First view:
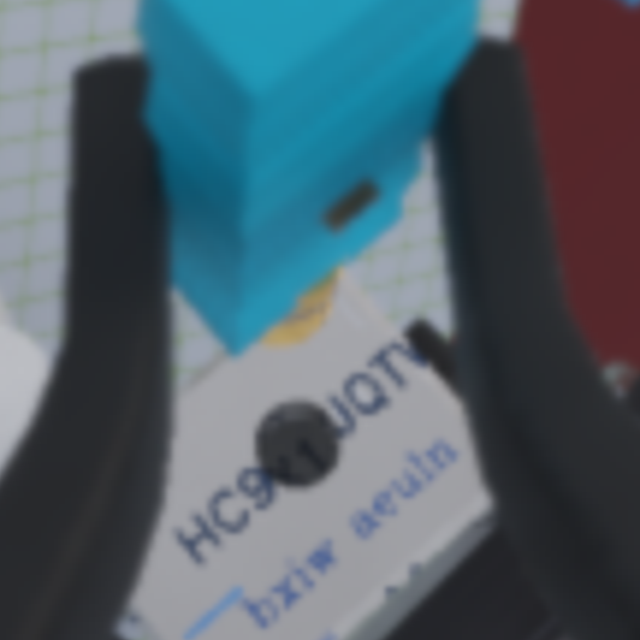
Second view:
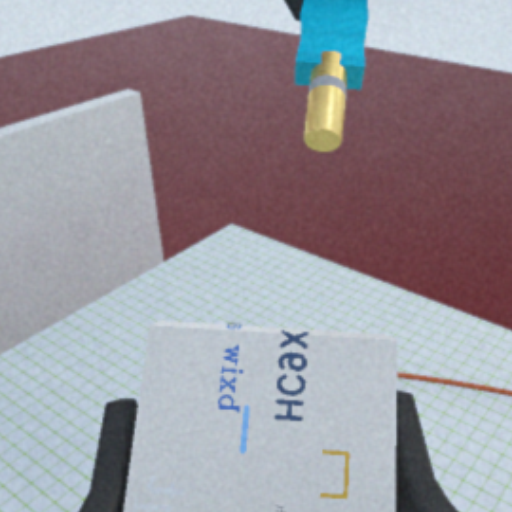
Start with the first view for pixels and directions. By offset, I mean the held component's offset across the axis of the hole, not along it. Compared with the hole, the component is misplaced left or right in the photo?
Left
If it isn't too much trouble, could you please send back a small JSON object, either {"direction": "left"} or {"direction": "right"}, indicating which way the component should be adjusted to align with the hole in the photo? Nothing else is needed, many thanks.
{"direction": "right"}
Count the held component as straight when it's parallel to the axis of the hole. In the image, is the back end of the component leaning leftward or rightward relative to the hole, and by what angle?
Rightward, 2°
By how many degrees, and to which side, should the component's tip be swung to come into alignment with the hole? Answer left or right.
2 degrees, right
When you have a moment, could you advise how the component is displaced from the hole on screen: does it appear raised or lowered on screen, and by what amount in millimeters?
Raised, 5.6 mm
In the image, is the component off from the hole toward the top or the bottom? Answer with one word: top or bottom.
top
